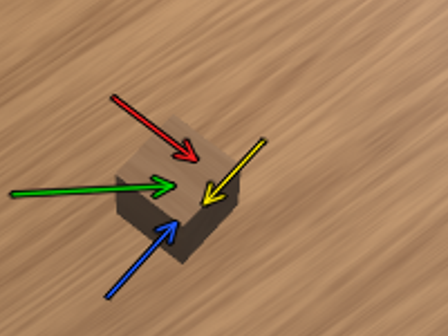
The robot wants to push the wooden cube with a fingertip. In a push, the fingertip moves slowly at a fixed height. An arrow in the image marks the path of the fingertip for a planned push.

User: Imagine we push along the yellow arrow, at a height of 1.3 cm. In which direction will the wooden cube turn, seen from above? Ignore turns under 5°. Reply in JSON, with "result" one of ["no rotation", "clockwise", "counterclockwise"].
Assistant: {"result": "clockwise"}
